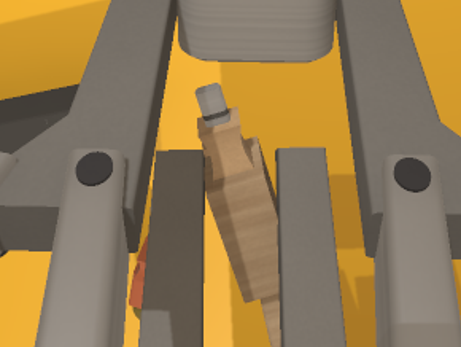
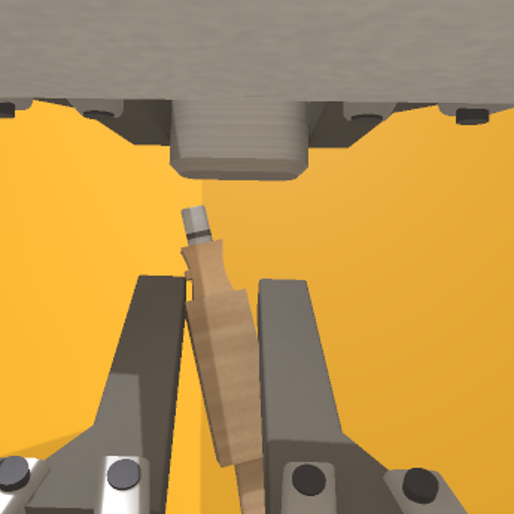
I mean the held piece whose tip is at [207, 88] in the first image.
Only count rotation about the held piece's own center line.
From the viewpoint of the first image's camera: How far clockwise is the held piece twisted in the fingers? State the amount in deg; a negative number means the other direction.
-5
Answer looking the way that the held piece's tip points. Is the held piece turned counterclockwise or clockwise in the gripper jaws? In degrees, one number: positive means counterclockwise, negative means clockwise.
-5
